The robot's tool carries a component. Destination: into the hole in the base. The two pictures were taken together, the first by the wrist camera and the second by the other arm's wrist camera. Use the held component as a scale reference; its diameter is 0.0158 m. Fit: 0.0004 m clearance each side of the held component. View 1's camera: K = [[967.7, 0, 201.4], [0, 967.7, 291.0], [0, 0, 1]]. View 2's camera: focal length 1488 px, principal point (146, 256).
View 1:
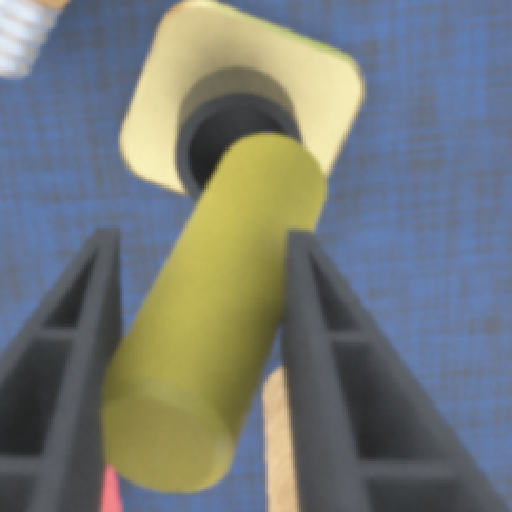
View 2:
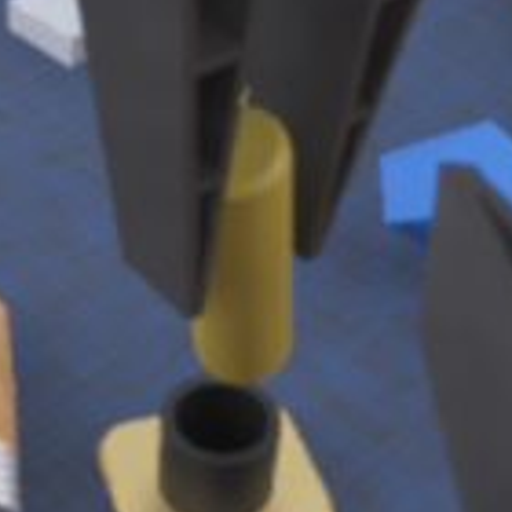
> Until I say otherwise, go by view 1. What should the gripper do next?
Swing the component's rear end 17 deg to the right and 7 deg nearer to the camera, pivoting on its tip. Move the component 0.48 cm to the left and 0.06 cm further from the camera. Then push it straight in.
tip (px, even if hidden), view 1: (274, 179)
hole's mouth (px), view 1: (239, 157)
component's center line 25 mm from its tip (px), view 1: (230, 275)
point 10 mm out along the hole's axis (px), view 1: (241, 179)
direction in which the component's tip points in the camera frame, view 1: [0.27, -0.57, 0.77]
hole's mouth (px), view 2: (221, 418)
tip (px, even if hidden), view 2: (243, 345)
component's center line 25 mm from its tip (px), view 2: (238, 265)
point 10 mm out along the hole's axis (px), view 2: (225, 376)
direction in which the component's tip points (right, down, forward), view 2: [0.08, 0.53, 0.84]
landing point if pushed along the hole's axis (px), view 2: (236, 401)
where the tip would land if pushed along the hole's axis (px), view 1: (269, 148)

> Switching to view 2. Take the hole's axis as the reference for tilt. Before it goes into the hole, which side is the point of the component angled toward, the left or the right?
It's angled toward the right.

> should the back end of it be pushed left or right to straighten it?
right
